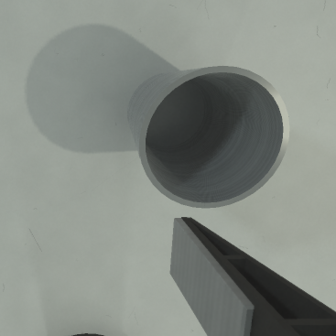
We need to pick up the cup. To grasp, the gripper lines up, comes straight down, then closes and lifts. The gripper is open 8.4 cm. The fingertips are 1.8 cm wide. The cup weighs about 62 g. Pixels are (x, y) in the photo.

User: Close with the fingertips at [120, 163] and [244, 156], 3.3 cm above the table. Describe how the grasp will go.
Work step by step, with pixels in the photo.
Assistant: Way in: clear.
The fingers overlap it by 4.3 cm from their tips.
Width at the pads: 7.2 cm
Once gripped, the pads press on it about 15° from head-on.
Weight: about 62 g
Center of mass: [185, 122], 2.8 cm horizontally from the middle of where it's gripped
The pads can hold that.
Answer: It's held firmly, and lifts cleanly.
